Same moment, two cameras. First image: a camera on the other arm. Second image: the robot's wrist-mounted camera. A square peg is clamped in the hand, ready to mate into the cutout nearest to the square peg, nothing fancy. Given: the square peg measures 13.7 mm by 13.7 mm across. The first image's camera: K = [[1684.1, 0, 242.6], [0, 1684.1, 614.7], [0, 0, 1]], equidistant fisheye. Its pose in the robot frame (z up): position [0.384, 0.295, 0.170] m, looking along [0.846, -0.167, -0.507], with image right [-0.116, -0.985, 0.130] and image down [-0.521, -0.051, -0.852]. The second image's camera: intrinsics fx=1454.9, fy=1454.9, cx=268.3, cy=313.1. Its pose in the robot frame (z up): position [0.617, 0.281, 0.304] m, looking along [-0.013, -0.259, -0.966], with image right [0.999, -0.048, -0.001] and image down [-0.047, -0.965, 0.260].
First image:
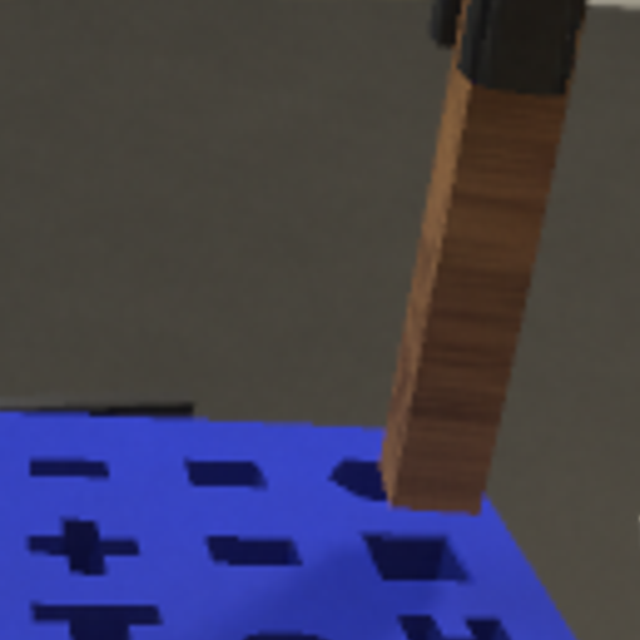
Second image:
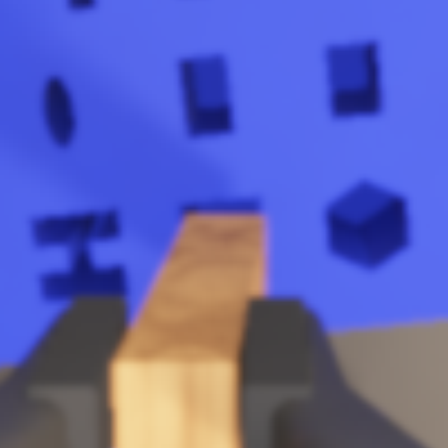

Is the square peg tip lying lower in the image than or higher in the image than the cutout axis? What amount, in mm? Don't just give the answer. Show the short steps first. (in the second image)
Tip at (227,254), cutout at (223,241)
Gap along the axis ≈ 11.1 mm
Pushed straight in, it lands at (229,241)
Its miss has a component of 0.1 px up in the image
Scale that way ≈ 5.47 px/mm
Offset = 0.1 / 5.47 = 0.0 mm
Final answer: 0.0 mm
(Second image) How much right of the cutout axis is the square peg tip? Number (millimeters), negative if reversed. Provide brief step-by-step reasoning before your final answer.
Tip at (227,254), cutout at (223,241)
Gap along the axis ≈ 11.1 mm
Pushed straight in, it lands at (229,241)
Its miss has a component of 6.0 px right
Scale that way ≈ 5.59 px/mm
Offset = 6.0 / 5.59 = 1.1 mm
Final answer: 1.1
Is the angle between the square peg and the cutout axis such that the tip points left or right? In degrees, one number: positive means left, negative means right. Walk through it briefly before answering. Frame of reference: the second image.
Tip at (227,254)
50 mm back along its center line: (203,332)
If it were straight, that would be at (217,334)
The difference has a component of 14.3 px left
At about 7.23 px/mm, that's 14.3 / 7.23 = 2.0 mm
Its rear end leans asin(2.0 / 50) = 2° that way, so its tip points right
Final answer: -2
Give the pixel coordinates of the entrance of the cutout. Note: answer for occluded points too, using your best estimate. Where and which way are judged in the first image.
(416,556)
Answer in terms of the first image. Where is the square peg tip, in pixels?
(428,489)
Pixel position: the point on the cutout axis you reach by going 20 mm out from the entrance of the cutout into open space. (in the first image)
(439,440)
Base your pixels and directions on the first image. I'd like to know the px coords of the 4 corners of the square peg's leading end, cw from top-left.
(378,464), (463,472), (479,515), (390,508)
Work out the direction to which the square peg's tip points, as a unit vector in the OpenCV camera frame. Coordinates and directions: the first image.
[-0.13, 0.83, 0.54]
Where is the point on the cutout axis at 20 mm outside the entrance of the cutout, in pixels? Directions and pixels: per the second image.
(219,266)
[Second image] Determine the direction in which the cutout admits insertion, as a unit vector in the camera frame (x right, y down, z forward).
[0.00, -0.26, 0.97]
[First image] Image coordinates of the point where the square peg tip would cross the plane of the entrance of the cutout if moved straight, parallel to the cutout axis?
(415,552)
